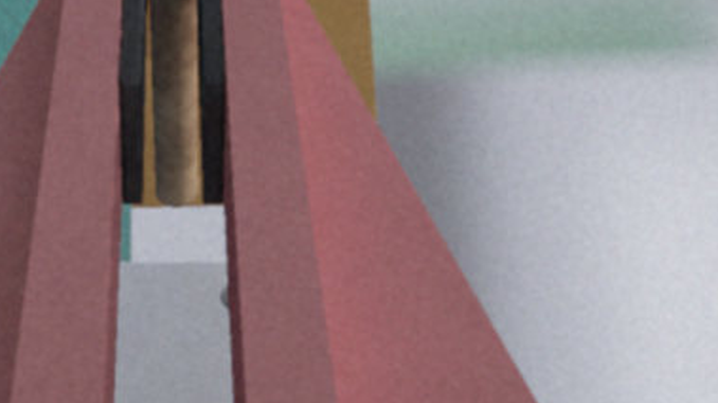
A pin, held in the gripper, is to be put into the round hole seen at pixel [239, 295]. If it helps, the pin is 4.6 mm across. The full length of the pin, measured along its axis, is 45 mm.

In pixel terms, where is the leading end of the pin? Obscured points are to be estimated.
(176,194)
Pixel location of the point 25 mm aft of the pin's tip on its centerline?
(172,18)
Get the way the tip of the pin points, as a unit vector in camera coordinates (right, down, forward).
[0.03, 0.82, 0.58]
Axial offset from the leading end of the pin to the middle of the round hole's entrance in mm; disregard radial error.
24 mm
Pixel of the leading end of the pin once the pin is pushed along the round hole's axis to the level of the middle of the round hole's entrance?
(178,326)
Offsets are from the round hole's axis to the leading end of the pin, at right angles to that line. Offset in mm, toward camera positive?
5 mm
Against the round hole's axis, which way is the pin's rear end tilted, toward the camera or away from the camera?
Away
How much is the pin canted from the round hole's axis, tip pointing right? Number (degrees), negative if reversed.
0
